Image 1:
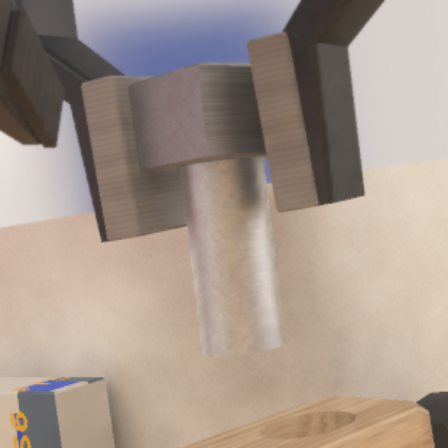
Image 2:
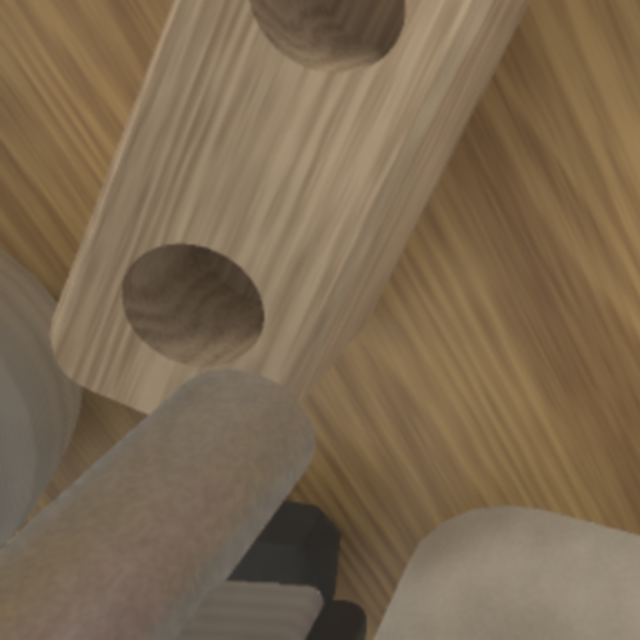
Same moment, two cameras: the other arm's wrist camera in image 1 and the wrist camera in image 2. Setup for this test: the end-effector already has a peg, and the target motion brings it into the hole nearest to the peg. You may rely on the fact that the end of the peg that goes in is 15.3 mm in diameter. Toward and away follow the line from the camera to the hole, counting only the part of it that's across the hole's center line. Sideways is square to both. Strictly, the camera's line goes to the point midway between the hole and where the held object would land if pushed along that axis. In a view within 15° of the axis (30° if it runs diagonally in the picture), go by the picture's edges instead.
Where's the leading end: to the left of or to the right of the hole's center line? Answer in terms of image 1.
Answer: left

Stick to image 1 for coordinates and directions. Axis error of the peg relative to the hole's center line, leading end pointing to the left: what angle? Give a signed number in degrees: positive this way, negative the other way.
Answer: 2

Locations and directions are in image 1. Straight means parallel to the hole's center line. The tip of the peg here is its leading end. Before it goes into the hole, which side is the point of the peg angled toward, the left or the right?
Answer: It's angled toward the left.

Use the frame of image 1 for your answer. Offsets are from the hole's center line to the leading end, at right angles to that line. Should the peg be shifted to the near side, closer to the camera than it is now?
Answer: Yes

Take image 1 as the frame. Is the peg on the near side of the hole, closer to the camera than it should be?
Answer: No
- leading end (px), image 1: [243, 348]
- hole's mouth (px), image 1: [308, 424]
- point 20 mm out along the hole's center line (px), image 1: [290, 307]
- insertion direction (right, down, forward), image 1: [0.15, 0.99, -0.04]
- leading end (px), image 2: [241, 431]
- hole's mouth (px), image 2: [193, 306]
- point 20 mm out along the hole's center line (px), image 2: [40, 424]
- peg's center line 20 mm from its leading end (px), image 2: [71, 621]
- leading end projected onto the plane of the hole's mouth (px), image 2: [308, 356]
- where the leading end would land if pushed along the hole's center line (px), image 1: [254, 419]

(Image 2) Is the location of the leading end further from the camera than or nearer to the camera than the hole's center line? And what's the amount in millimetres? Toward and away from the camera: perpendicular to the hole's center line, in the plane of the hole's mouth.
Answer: nearer, 4.8 mm
